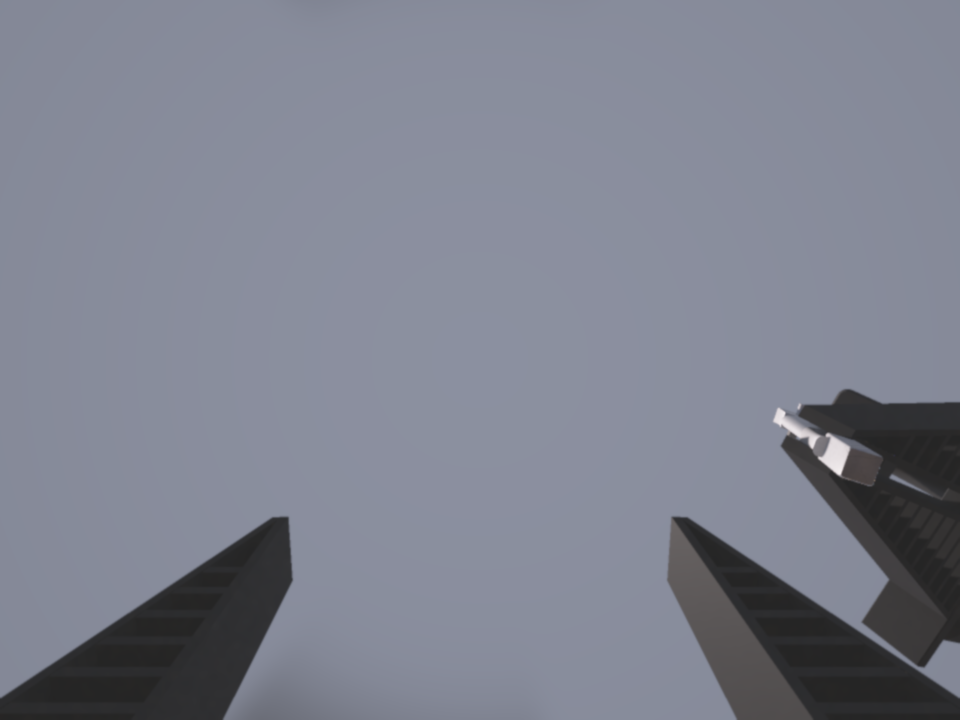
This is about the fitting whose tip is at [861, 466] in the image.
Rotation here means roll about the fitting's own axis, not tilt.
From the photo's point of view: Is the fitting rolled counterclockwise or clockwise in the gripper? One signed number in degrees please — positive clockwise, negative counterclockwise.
-10

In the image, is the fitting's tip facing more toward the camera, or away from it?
toward

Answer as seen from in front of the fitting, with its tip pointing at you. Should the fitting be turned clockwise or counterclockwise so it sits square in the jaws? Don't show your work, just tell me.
clockwise
